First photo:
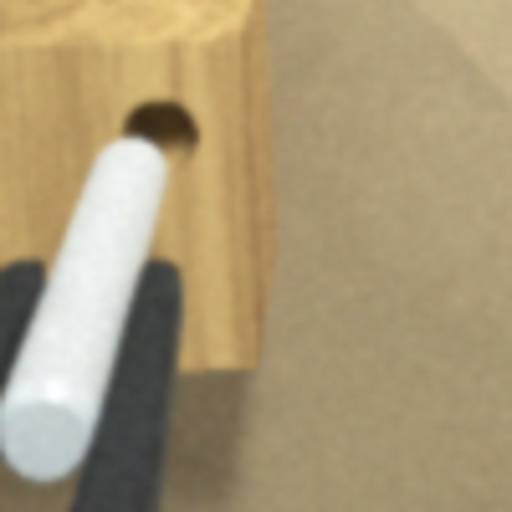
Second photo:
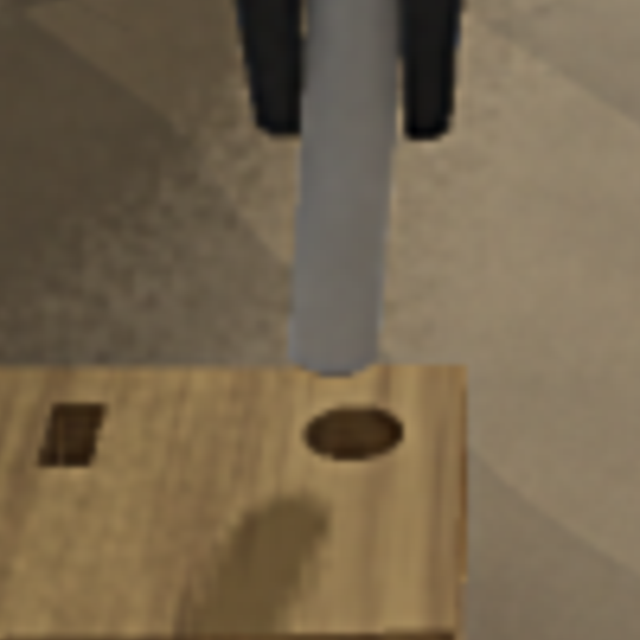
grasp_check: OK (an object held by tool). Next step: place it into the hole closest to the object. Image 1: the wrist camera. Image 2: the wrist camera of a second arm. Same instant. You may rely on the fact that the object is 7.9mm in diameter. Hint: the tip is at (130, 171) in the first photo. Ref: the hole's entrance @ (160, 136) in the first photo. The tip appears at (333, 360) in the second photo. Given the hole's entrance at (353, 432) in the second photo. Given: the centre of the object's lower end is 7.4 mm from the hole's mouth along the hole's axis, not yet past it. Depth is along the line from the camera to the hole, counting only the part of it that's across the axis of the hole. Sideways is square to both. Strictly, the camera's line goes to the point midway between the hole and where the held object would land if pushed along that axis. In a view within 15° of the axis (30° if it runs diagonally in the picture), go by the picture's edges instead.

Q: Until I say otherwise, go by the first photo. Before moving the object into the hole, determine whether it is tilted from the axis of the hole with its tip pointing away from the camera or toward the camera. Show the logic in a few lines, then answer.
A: Tip at (130, 171)
30 mm back along its center line: (70, 359)
If it were straight, that would be at (44, 374)
The difference has a component of 22.2 px toward the camera
At about 11.41 px/mm, that's 22.2 / 11.41 = 1.9 mm
Its rear end leans asin(1.9 / 30) = 4° that way, so its tip points away from the camera
Answer: away
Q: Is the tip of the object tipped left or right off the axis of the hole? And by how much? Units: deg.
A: left, 3°
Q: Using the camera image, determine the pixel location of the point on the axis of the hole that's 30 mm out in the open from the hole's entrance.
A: (88, 313)
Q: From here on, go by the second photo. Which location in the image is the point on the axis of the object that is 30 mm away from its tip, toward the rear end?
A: (354, 42)
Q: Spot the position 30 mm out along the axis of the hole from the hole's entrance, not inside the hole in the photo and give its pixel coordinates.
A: (347, 127)
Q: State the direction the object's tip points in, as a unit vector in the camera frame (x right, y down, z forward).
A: [-0.13, 0.92, 0.38]
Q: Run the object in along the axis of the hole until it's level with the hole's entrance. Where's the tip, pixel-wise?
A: (335, 432)
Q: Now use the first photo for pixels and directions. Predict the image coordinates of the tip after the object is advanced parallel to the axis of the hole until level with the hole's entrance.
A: (146, 135)
